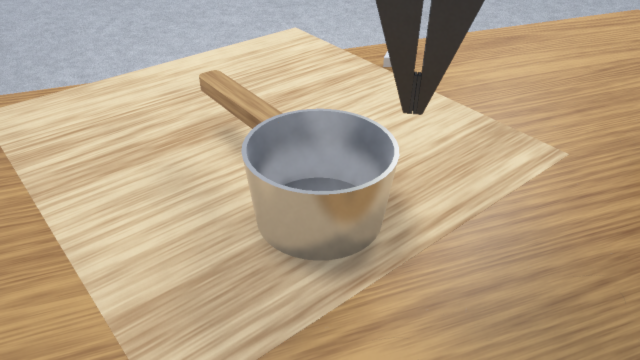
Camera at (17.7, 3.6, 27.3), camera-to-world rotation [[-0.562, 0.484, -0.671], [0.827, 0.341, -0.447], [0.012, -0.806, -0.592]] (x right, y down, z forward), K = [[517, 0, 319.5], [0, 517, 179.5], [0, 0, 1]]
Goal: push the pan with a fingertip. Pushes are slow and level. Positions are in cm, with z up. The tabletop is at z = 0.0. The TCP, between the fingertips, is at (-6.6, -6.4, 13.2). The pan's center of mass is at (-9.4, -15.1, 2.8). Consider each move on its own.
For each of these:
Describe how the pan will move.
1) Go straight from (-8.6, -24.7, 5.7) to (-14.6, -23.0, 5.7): It slides, and turns clockwise by about 25° (seen from above).
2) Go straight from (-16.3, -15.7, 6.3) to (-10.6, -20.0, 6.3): It slides, and turns counterclockwise by about 20° (seen from above).
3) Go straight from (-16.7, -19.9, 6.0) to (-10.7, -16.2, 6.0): It slides along with almost no turn.
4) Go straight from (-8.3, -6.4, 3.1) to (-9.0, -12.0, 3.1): It slides along with almost no turn.
